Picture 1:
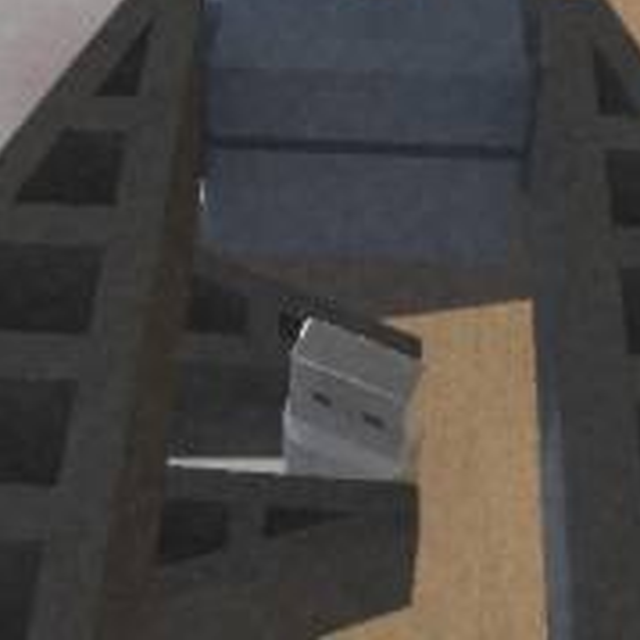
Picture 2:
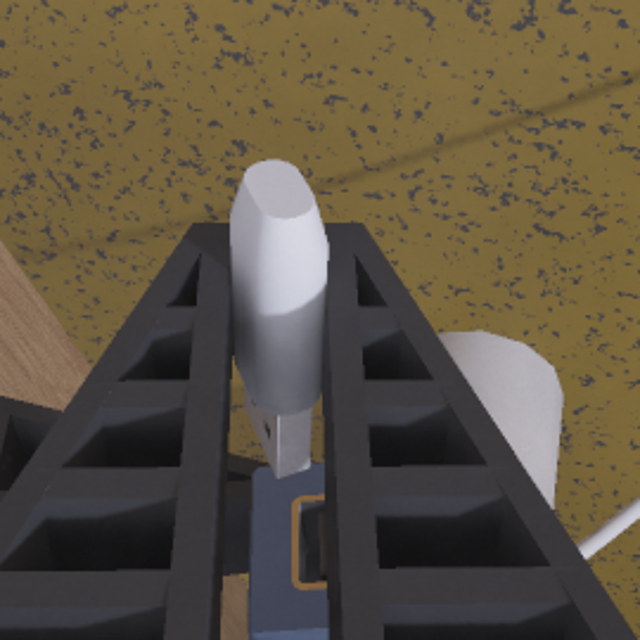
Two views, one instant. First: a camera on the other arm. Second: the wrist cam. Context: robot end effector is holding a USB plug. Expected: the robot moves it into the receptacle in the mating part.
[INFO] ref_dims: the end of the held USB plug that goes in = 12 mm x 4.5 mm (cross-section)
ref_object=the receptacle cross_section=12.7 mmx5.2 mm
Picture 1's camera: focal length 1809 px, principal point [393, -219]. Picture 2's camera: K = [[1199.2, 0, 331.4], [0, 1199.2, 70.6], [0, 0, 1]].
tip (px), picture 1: [358, 358]
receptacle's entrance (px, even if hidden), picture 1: [365, 172]
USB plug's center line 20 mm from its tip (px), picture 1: [352, 460]
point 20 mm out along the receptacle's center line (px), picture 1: [359, 315]
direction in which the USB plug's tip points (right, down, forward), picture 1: [0.04, -0.73, -0.68]
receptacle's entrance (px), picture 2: [317, 540]
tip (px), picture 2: [276, 437]
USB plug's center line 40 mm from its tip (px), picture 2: [278, 196]
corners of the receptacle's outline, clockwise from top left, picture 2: [298, 502], [334, 499], [337, 581], [299, 584]
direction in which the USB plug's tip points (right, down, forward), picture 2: [-0.03, 0.82, 0.57]
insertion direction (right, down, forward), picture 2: [0.08, 0.82, 0.56]
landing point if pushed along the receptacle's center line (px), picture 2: [292, 542]
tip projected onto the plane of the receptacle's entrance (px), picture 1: [364, 203]
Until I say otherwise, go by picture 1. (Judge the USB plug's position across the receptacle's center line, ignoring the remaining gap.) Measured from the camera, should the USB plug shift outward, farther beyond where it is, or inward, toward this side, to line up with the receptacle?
Outward
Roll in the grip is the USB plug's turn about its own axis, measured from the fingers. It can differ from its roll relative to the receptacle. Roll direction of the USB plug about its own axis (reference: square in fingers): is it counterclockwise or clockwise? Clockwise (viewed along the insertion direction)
counterclockwise
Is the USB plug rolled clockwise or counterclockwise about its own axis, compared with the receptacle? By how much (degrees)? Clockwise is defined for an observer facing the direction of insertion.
counterclockwise, 21°
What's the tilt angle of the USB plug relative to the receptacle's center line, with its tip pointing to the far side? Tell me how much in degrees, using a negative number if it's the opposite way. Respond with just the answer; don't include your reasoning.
-6
